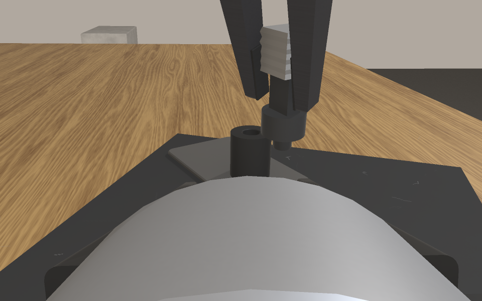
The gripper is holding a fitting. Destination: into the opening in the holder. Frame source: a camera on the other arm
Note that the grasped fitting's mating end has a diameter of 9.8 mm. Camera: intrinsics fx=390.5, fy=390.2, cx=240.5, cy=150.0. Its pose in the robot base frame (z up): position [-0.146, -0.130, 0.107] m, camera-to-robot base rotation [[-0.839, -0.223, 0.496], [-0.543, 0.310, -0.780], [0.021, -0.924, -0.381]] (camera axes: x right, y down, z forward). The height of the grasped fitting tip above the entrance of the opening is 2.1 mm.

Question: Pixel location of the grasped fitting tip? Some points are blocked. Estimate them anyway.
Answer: (281, 146)

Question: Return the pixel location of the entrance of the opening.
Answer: (251, 132)

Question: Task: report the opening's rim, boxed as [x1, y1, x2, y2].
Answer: [242, 129, 260, 135]

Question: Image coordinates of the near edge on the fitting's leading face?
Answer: (282, 150)

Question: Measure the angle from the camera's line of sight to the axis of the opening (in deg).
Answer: 70

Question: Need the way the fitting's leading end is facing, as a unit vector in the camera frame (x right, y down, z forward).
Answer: [-0.01, 0.89, 0.46]

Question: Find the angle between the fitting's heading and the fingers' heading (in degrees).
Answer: 12

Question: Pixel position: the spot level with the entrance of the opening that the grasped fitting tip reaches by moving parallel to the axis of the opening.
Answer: (281, 150)

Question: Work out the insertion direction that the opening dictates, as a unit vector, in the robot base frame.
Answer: [0.00, 0.00, -1.00]

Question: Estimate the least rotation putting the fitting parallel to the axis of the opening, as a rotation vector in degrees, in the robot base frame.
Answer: [5, 2, 0]

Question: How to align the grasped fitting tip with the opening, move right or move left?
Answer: Left

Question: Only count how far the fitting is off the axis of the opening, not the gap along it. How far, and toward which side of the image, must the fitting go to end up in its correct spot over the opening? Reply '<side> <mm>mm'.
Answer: left 17.3mm

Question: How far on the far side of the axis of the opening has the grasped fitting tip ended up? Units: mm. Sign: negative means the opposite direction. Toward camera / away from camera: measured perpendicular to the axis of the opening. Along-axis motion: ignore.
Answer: -26.1

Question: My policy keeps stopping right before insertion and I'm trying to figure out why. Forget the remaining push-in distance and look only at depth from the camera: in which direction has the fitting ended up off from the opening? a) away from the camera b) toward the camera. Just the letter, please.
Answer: b

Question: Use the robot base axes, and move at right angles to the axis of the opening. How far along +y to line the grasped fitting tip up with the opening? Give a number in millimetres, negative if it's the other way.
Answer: -14.6

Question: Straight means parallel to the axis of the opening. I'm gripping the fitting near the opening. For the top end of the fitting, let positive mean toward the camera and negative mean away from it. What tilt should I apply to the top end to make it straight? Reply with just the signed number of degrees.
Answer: -5

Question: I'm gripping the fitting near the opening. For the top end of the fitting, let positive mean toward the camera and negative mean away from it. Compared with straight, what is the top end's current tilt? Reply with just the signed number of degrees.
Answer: 5

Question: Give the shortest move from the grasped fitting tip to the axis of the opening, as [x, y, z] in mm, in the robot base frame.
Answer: [27.6, -14.6, 0.0]
